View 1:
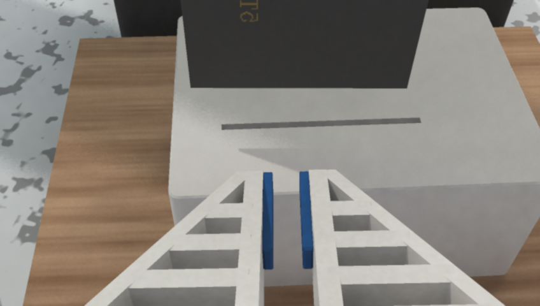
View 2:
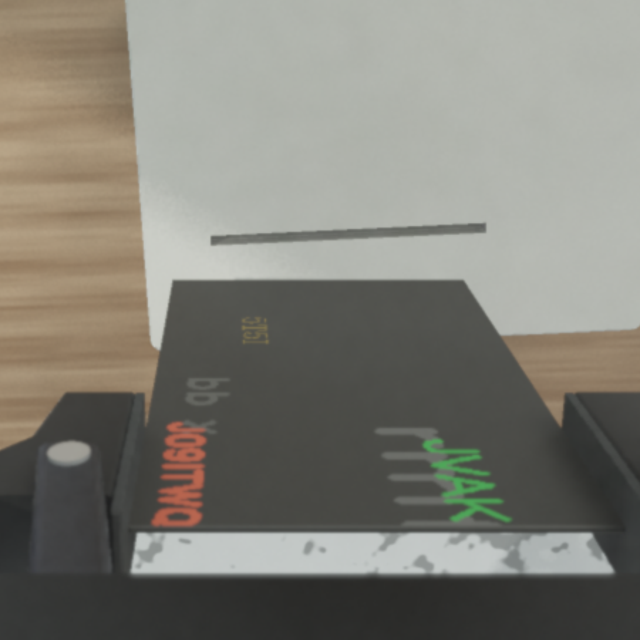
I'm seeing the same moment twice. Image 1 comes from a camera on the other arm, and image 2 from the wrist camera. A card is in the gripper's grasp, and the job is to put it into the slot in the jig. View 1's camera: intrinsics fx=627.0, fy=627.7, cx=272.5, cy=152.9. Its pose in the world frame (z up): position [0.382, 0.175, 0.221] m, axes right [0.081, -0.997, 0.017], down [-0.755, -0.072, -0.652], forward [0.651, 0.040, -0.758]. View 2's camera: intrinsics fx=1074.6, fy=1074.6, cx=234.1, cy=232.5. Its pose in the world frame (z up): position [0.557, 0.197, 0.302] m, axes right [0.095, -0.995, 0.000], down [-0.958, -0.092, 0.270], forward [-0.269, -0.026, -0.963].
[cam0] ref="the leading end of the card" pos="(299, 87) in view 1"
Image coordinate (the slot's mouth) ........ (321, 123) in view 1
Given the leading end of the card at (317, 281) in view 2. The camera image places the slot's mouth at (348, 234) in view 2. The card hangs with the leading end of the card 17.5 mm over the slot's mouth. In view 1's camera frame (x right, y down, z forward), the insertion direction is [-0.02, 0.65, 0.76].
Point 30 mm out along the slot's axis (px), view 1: (331, 37)
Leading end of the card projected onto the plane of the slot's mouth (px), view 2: (311, 254)
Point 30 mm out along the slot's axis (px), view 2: (365, 281)
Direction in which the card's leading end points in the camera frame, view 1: [-0.02, 0.65, 0.76]

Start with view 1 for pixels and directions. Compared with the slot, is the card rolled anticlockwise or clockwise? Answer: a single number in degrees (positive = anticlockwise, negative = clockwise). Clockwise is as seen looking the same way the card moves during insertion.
-3

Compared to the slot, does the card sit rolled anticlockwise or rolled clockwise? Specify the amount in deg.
3° clockwise
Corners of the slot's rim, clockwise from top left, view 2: (211, 235), (485, 222), (485, 233), (212, 245)

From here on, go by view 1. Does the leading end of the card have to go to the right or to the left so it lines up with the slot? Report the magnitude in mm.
6.8 mm right
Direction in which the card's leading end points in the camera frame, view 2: [0.00, -0.27, 0.96]

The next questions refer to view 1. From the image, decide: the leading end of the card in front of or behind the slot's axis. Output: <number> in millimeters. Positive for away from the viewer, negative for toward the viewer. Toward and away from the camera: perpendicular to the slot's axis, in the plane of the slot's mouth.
-5.0
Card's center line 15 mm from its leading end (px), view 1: (302, 40)
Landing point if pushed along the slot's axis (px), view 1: (295, 134)

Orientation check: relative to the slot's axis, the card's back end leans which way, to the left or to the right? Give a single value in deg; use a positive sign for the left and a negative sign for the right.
0

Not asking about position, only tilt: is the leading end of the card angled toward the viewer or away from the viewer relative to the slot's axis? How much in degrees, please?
0°
